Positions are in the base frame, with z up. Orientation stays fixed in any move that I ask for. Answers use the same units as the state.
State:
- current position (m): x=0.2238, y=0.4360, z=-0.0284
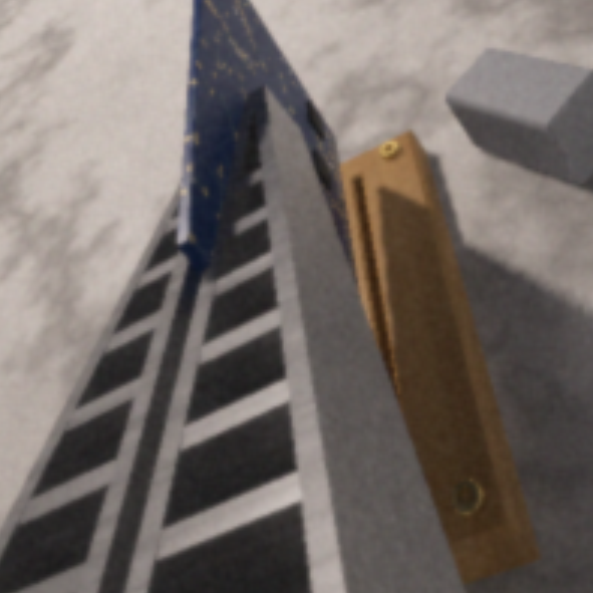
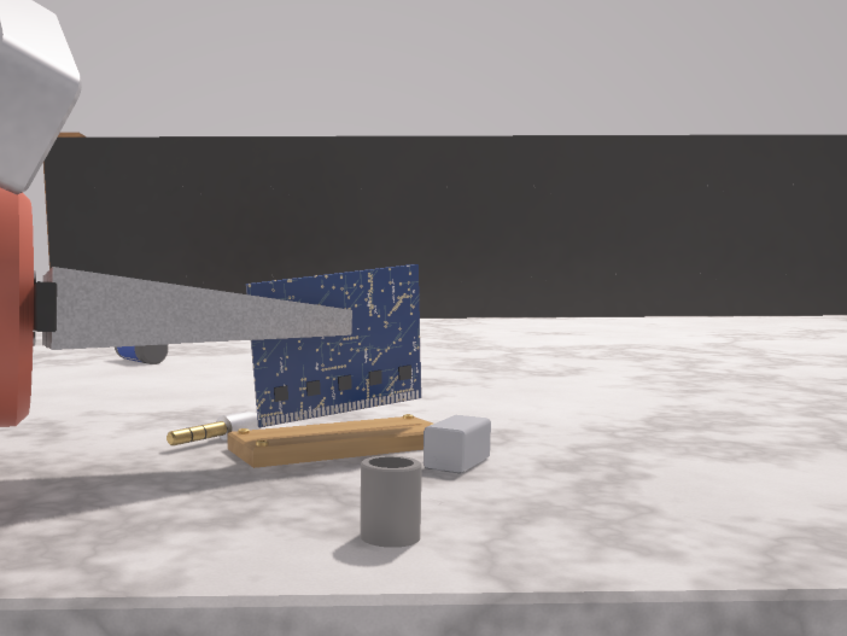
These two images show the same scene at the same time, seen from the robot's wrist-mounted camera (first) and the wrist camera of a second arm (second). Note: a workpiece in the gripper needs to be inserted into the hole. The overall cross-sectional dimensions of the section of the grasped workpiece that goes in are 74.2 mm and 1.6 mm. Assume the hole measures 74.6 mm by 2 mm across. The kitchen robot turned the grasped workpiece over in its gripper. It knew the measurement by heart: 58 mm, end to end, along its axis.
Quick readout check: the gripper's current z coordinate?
-0.0284

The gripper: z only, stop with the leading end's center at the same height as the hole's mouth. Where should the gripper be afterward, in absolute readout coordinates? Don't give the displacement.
x=0.2238, y=0.4360, z=-0.0366
